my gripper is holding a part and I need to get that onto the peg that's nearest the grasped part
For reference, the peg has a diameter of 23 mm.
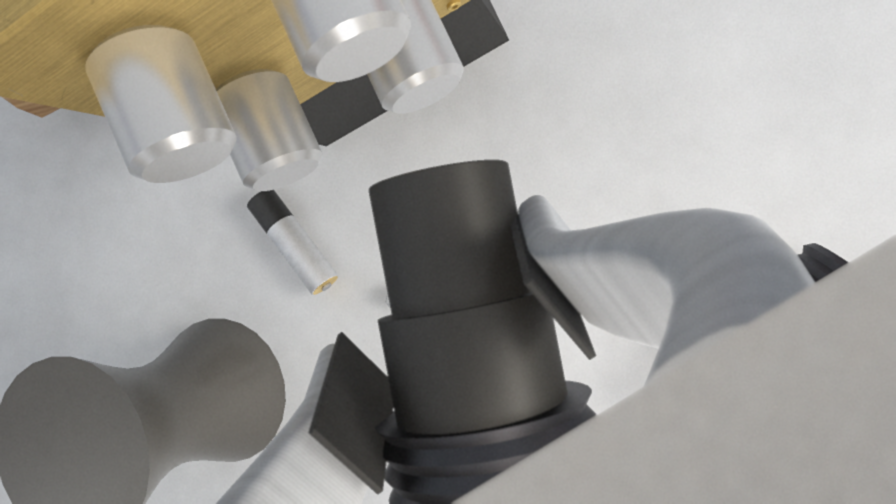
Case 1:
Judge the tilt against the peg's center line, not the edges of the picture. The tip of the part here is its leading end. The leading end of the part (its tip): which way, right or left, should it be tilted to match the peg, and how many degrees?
Left, 14.3°
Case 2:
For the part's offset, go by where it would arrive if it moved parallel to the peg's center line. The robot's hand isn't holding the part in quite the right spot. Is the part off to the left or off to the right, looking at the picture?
It's off to the right.
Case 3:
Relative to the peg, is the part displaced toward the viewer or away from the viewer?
Toward the viewer
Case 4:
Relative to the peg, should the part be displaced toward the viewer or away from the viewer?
Away from the viewer
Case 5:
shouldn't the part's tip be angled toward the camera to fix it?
no
